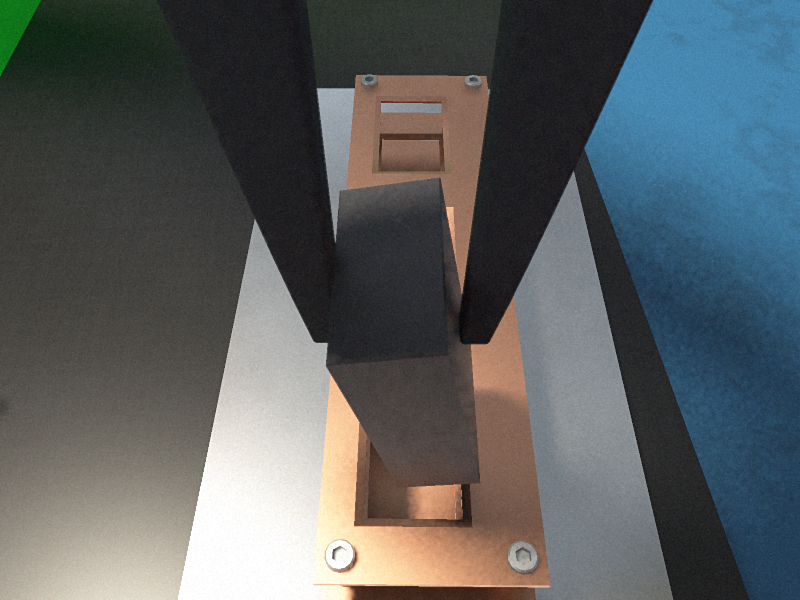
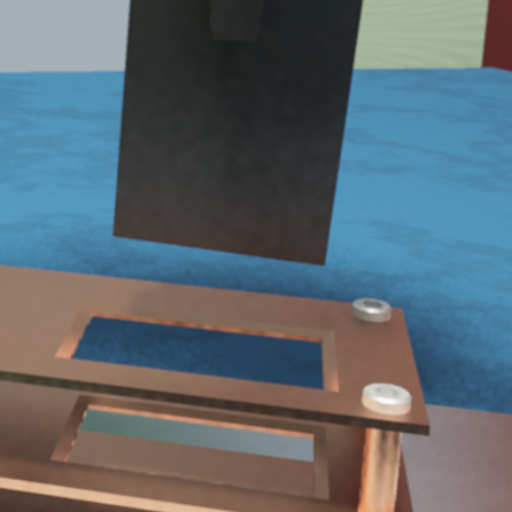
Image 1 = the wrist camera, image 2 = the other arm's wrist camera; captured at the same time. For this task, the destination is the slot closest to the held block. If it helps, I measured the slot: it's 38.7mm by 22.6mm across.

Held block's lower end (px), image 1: (436, 411)
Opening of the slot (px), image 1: (412, 438)
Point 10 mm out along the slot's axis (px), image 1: (413, 419)
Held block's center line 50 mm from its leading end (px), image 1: (393, 279)
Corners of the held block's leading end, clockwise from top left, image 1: (399, 349), (470, 343), (480, 483), (398, 488)
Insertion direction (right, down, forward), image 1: [0.00, 0.60, 0.80]
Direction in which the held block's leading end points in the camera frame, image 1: [0.18, 0.55, 0.81]
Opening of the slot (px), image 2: (200, 343)
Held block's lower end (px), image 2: (220, 228)
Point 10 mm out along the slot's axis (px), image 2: (204, 284)
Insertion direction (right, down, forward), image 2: [-0.03, 0.98, 0.18]
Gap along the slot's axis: 18.1 mm
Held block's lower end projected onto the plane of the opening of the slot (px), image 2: (213, 334)
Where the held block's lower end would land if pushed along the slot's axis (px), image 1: (433, 445)
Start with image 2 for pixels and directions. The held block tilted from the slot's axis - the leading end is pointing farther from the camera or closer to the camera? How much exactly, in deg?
Farther, 11 degrees
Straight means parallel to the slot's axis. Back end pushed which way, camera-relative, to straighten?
Away from the camera.
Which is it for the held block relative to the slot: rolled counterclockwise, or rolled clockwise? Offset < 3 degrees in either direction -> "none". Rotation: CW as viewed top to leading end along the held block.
none
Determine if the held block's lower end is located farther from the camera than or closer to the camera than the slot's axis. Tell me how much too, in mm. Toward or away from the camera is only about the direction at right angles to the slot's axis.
Farther, 4.8 mm
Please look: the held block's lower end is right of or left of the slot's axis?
Right
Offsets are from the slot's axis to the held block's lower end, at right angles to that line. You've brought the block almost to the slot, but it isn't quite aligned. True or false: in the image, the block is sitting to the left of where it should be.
False
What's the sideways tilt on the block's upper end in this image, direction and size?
Right, 2°
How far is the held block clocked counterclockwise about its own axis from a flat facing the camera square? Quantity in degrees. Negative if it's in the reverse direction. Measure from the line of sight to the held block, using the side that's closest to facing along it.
-2
